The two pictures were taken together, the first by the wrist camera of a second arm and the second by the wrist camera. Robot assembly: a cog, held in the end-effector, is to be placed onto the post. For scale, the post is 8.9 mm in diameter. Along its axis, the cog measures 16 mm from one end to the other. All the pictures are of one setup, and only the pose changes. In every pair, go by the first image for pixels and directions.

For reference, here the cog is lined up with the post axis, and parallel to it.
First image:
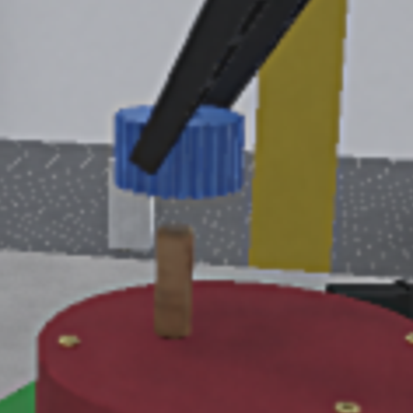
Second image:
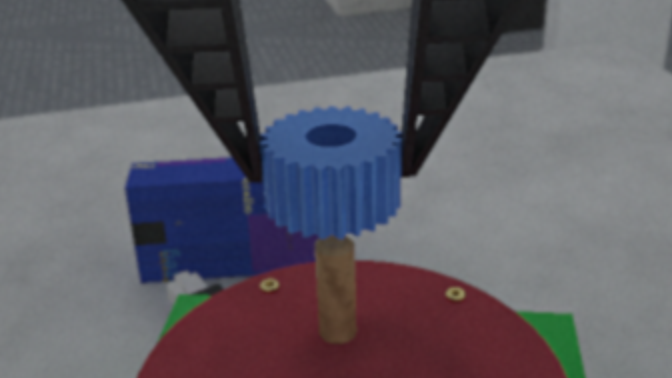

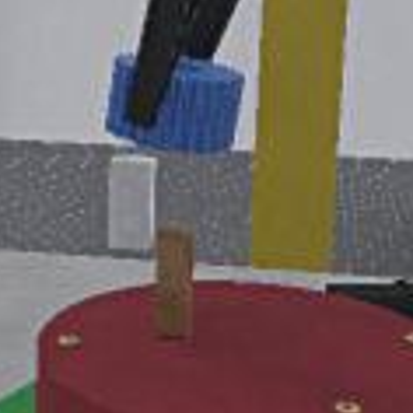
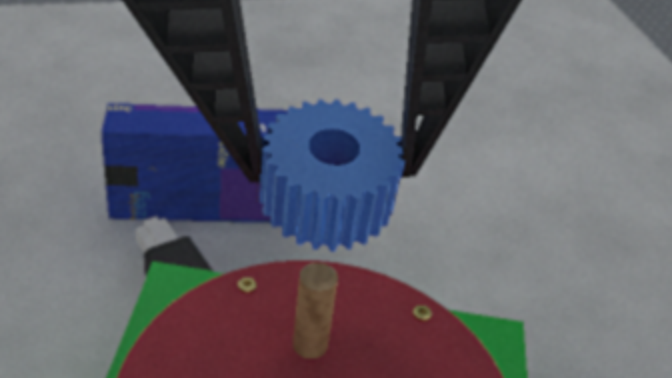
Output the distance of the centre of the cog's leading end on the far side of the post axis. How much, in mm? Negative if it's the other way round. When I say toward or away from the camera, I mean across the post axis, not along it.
+0.7
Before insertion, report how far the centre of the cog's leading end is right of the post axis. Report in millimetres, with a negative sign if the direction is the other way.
-2.3
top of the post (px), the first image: [175, 226]
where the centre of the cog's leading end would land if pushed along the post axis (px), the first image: [165, 224]

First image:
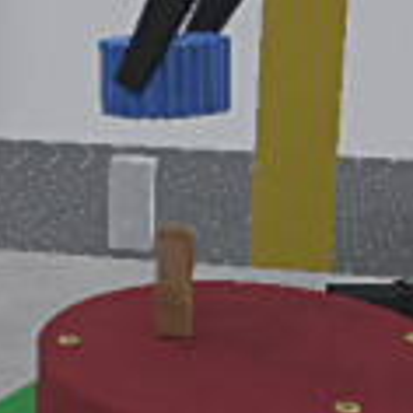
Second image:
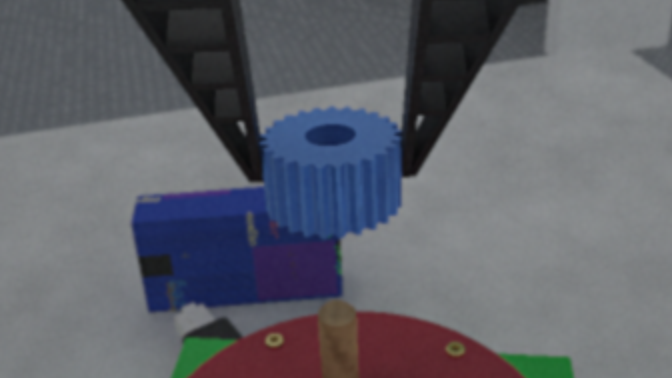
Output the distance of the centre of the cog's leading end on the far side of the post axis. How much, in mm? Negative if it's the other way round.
+1.8
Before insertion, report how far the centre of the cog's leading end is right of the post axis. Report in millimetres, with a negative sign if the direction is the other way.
-3.2
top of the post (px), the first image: [175, 226]
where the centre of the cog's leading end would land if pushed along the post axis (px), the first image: [161, 223]

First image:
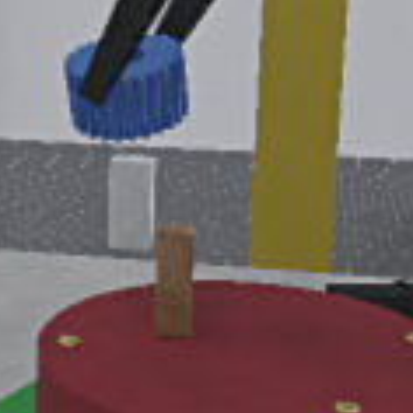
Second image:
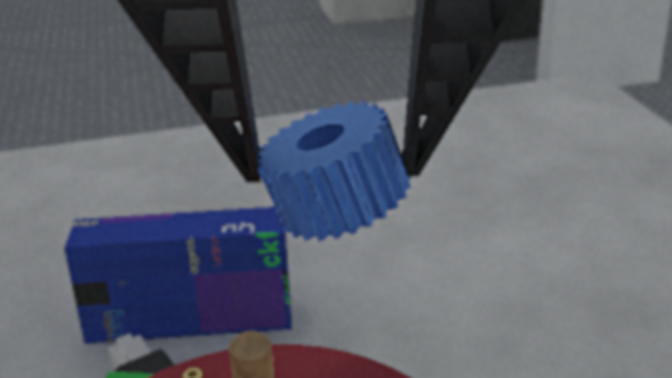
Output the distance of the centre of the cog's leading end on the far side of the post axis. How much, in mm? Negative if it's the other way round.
+26.8
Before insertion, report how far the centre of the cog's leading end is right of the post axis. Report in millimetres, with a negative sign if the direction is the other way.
-11.6
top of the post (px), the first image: [175, 226]
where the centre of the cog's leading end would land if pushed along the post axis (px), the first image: [128, 196]

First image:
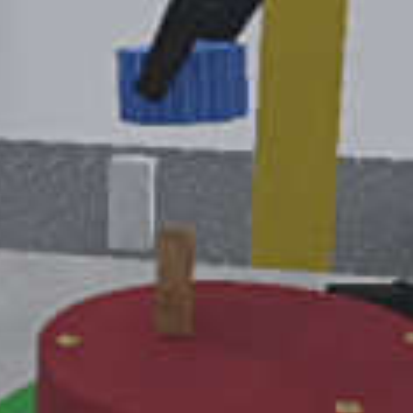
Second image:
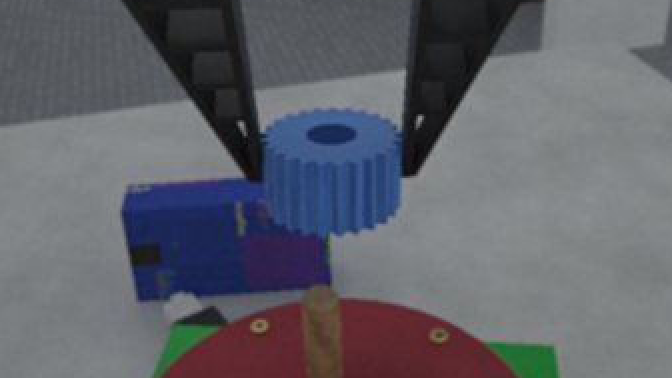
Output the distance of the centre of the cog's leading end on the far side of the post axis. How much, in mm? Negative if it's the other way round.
+3.7
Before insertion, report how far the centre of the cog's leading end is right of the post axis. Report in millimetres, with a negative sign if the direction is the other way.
+0.8
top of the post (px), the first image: [175, 226]
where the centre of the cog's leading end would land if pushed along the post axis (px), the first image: [179, 222]
